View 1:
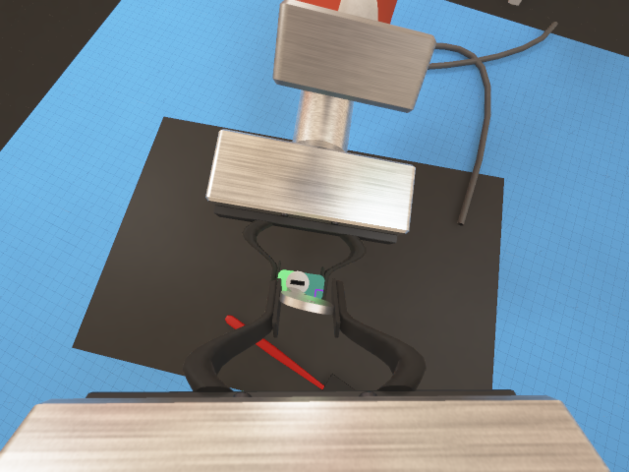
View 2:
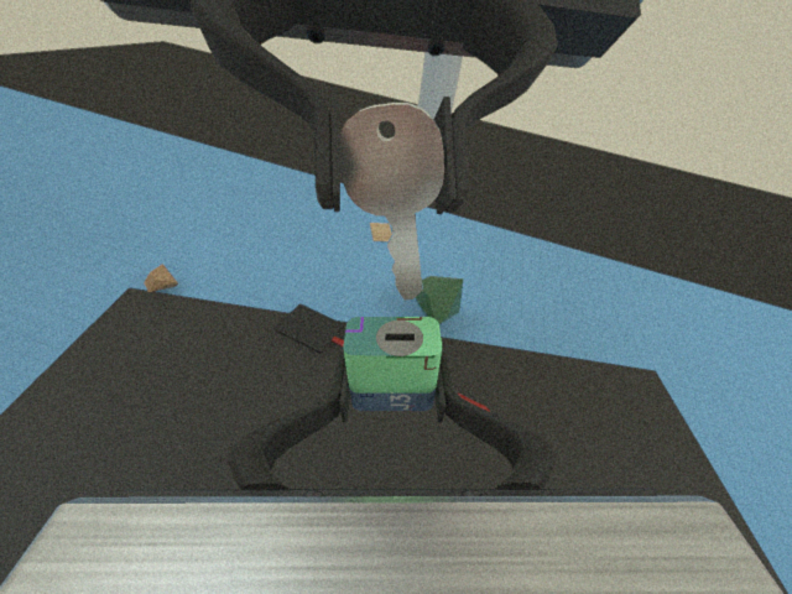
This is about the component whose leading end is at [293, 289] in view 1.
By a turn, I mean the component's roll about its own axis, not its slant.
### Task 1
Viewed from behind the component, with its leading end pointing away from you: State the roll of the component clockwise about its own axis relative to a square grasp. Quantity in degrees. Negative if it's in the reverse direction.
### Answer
+14
